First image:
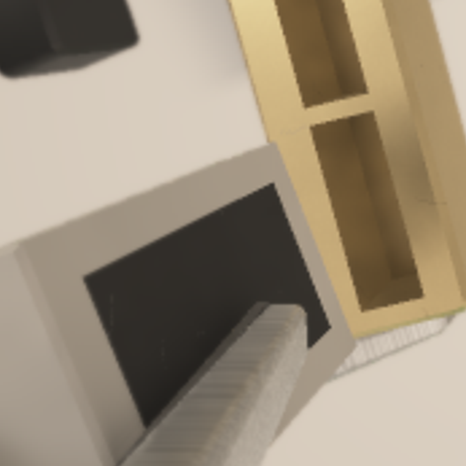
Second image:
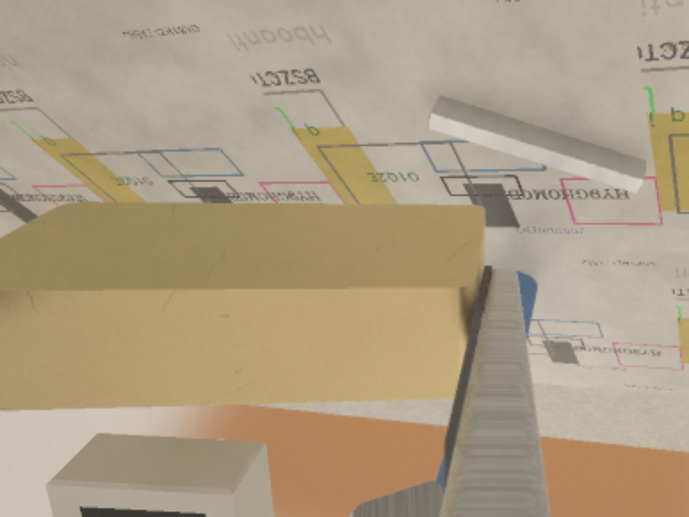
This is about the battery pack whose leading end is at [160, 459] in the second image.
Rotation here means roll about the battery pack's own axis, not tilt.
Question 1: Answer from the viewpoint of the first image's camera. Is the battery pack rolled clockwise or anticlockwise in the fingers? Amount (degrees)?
21 degrees anticlockwise

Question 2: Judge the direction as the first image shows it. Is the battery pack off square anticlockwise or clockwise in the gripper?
anticlockwise

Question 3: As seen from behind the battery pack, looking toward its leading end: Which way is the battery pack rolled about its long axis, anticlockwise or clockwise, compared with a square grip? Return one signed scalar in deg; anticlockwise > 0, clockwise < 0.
21
